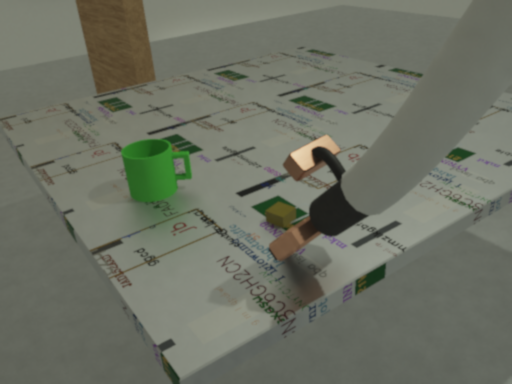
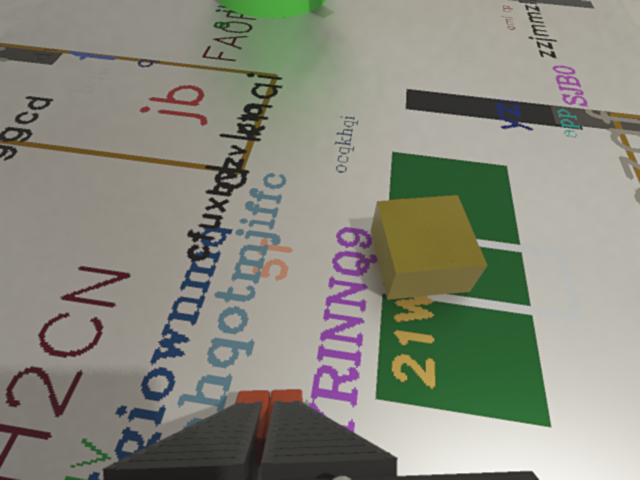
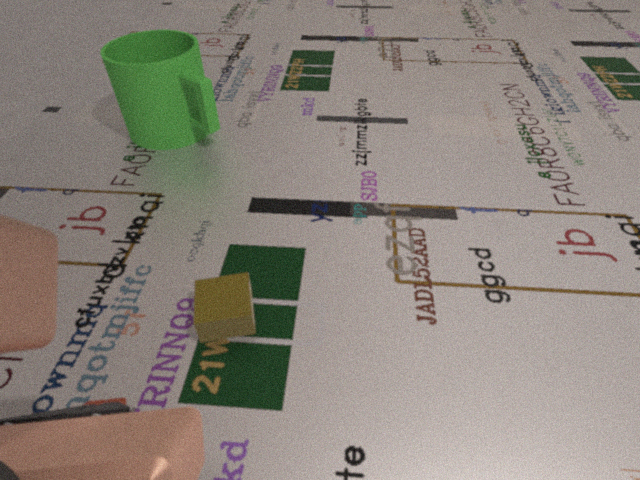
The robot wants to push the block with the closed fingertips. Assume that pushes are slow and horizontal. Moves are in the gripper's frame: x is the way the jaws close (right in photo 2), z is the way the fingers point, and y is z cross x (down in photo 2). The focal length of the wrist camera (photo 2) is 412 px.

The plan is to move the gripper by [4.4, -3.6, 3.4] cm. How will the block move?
It slides along with almost no turn.

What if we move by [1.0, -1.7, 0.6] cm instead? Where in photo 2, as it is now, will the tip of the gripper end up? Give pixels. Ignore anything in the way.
[303, 341]

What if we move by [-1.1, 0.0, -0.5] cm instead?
[233, 411]

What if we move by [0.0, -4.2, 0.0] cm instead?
[267, 268]
